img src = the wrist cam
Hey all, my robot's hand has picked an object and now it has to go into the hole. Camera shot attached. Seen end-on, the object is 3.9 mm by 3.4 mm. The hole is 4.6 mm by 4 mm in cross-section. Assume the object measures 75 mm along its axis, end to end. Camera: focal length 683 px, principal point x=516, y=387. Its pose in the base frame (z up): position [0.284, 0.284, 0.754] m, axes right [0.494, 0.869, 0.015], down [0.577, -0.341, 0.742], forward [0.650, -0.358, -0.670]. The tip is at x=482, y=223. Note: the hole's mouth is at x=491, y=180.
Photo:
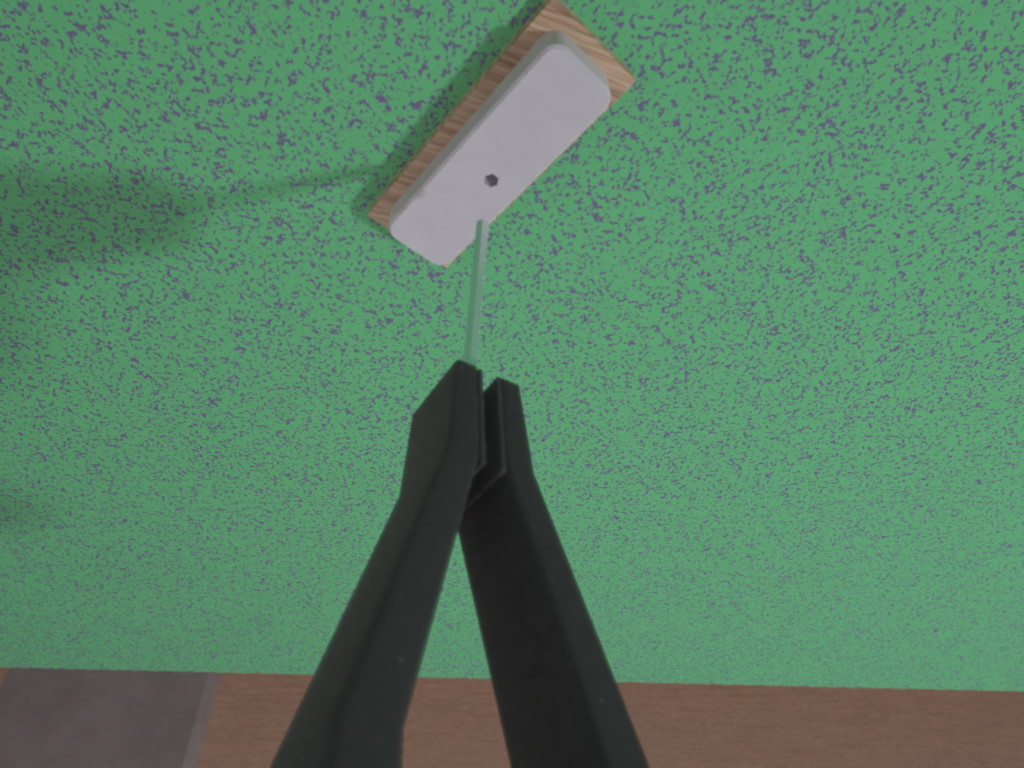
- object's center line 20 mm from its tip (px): x=477, y=277
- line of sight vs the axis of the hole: 31.1°
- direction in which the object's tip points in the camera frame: [0.04, -0.83, 0.55]
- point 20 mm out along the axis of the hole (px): x=490, y=219
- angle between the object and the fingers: 12.6°
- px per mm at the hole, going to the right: 3.4
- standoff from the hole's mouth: 18.5 mm
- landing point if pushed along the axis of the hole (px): x=483, y=187
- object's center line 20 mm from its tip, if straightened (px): x=481, y=268
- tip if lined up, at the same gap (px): x=490, y=216
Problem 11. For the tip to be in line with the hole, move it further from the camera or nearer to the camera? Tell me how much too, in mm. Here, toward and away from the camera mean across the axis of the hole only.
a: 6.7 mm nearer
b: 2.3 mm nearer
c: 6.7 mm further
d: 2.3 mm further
b
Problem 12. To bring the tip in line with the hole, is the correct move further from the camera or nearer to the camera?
nearer
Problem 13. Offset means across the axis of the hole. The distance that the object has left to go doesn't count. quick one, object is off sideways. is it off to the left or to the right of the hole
to the left
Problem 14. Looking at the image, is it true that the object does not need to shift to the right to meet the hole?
No
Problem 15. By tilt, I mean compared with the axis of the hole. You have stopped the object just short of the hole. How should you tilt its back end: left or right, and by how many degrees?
Right, 2.5°
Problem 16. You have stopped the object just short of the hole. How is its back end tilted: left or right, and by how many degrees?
Left, 2.5°
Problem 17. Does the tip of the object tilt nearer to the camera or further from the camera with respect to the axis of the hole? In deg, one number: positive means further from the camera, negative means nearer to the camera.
-8.7
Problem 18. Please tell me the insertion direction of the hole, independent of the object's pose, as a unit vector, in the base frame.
[0.00, 0.00, -1.00]
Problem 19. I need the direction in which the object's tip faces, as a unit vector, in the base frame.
[-0.10, 0.12, -0.99]
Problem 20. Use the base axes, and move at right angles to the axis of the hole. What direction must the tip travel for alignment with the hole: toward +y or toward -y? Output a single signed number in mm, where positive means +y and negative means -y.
3.1
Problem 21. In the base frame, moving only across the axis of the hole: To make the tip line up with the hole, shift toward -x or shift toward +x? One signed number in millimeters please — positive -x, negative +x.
0.8
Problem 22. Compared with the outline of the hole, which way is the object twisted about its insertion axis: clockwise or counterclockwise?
It's twisted counterclockwise.
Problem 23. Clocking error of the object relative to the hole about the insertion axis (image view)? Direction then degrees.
CCW 8.1 deg
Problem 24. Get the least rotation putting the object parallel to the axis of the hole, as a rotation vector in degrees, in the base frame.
[-7, -6, 0]
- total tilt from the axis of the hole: 9.0°
